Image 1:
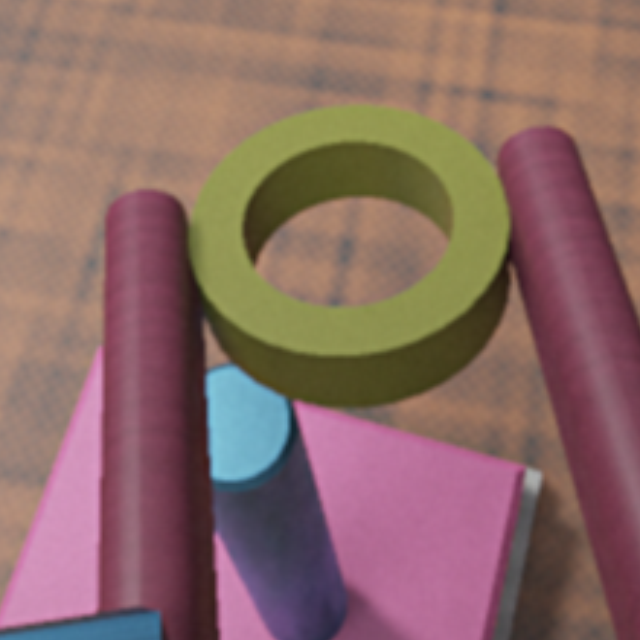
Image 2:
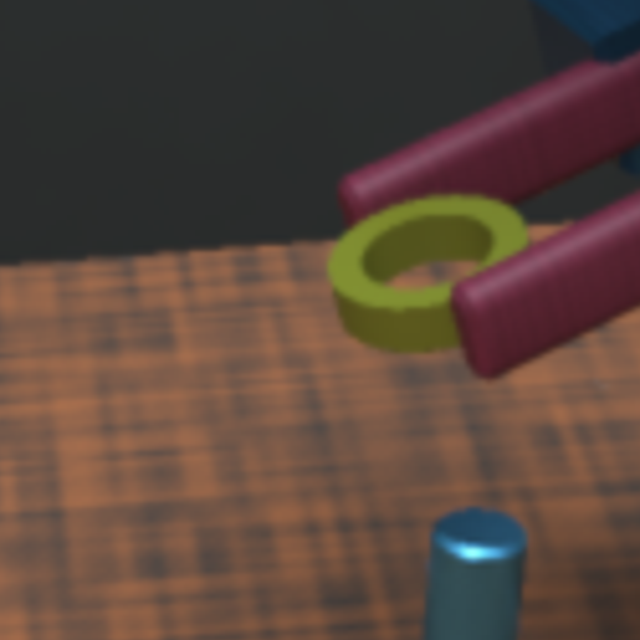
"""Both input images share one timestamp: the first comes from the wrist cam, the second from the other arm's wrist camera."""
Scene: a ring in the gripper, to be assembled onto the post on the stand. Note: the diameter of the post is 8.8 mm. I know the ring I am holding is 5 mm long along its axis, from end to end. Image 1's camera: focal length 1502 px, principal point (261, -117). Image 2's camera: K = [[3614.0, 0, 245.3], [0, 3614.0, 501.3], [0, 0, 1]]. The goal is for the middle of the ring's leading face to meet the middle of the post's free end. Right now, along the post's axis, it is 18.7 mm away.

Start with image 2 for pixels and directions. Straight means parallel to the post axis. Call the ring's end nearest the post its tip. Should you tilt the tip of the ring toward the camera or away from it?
toward

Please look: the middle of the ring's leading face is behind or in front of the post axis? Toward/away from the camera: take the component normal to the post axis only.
Behind

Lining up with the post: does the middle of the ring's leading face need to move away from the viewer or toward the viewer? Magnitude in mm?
Toward, 7.8 mm

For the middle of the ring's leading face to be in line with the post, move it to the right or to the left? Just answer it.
Right

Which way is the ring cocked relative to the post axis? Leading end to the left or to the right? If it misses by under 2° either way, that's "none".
Right

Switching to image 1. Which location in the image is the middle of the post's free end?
(233, 422)

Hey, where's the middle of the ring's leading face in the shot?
(355, 276)

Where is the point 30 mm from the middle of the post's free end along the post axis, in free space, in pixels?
(162, 241)

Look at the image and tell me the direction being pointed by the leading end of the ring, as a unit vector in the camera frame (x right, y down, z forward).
[0.13, 0.80, 0.59]

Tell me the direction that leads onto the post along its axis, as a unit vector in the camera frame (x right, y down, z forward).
[0.11, 0.60, 0.79]

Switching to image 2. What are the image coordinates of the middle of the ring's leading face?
(437, 297)

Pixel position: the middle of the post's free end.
(480, 528)

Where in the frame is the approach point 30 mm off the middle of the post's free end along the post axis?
(510, 224)

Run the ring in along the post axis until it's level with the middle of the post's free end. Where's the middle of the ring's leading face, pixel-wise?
(421, 480)

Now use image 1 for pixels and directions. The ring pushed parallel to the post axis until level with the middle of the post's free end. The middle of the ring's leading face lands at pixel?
(371, 383)

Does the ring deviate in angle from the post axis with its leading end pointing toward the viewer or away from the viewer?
Toward

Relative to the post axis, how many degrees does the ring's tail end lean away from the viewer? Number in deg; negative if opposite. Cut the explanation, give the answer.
+16
